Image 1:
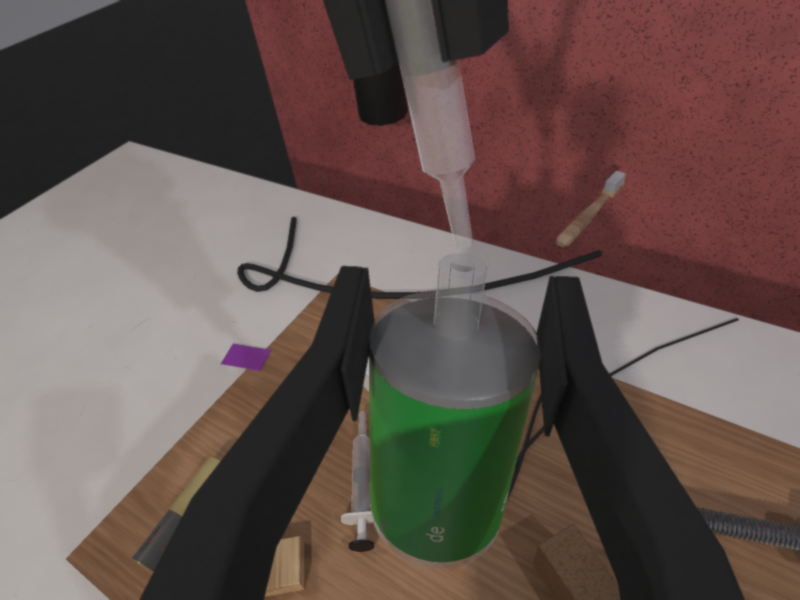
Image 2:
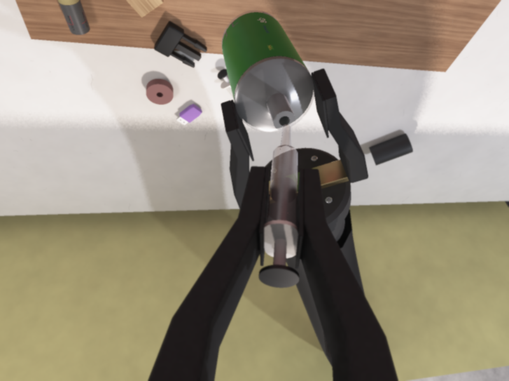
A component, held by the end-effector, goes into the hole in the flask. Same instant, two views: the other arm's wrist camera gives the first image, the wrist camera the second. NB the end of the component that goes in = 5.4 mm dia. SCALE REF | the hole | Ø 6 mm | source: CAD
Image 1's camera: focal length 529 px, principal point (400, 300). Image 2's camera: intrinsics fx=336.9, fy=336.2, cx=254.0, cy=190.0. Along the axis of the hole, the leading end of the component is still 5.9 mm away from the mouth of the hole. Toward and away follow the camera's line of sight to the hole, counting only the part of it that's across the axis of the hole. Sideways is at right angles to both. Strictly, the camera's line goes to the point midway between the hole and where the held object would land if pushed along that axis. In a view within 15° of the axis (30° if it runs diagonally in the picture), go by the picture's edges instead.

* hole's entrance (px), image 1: (462, 265)
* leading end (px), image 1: (464, 244)
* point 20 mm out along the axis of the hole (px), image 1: (471, 189)
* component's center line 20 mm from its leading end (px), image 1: (448, 164)
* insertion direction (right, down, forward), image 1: [-0.03, 0.81, 0.58]
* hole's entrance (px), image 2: (284, 121)
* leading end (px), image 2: (286, 127)
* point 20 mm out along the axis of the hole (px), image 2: (293, 144)
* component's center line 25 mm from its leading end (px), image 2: (284, 161)
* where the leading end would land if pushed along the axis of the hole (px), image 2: (284, 121)
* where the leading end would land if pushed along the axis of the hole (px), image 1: (461, 265)
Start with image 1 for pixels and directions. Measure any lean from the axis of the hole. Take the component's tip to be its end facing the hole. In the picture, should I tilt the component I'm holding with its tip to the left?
Yes
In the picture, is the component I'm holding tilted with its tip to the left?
No
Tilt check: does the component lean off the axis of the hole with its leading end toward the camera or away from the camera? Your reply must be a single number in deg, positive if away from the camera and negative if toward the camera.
-0.9
